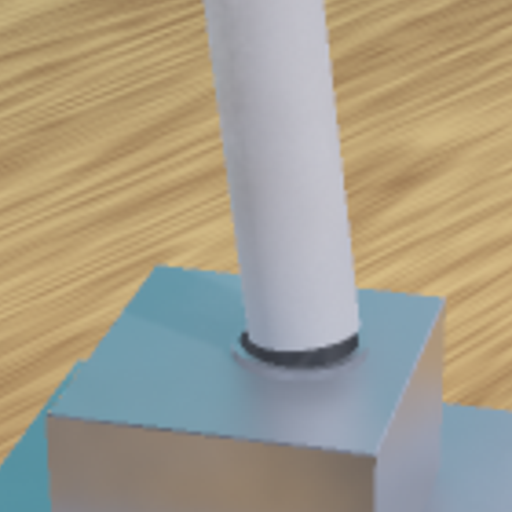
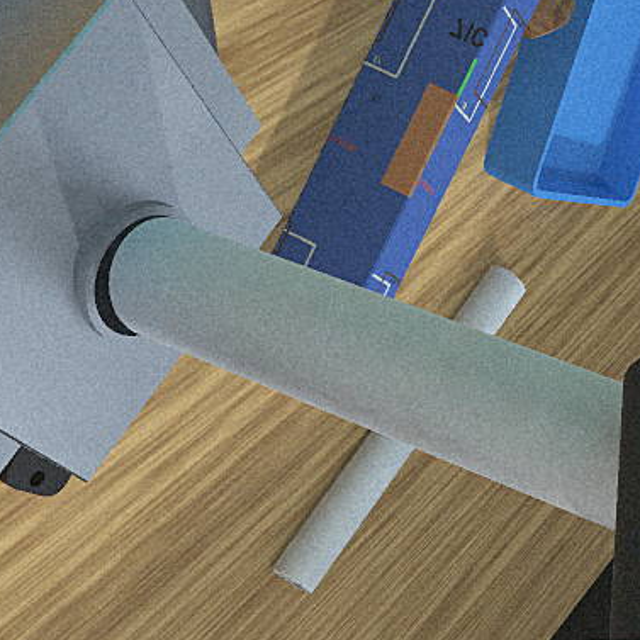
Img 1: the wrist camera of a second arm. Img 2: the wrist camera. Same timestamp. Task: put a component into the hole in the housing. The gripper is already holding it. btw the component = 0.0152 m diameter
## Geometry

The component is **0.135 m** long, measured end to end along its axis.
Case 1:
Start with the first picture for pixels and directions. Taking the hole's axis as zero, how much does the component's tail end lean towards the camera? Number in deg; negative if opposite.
-6

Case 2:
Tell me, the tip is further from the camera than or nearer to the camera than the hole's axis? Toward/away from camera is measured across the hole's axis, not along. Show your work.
The first picture: tip at (304,329), hole at (299,339)
The second picture: tip at (160,278), hole at (147,276)
Let g be the gap along the axis, d the offset away from the first picture's camera, and s the offset to the right in the first picture
s ≈ 0.6 mm
In the first picture it looks 1.4 mm out along the axis: 0.89 g + 0.46 d = 1.4
In the second picture it looks -0.7 mm across the axis (down is positive): -1.0 d - 0.03 s = -0.7
Solving: g = 1.2 mm, d = 0.7 mm
Final answer: Further

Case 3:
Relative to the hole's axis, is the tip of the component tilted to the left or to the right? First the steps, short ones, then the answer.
Tip at (304,329)
30 mm back along its center line: (278,117)
If it were straight, that would be at (304,123)
The difference has a component of 26.6 px to the left
At about 7.71 px/mm, that's 26.6 / 7.71 = 3.5 mm
Its tail end leans asin(3.5 / 30) = 7° that way, so its tip points to the right
Final answer: Right
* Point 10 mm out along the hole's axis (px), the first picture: (299,273)
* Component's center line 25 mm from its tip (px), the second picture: (316,338)
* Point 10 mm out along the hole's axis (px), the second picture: (209,310)
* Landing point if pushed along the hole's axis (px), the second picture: (152,273)
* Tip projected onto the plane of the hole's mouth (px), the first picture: (304,337)

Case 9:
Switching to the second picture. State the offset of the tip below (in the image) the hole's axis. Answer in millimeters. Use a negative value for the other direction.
-0.7

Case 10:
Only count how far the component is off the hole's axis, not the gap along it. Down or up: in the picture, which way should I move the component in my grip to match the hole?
down
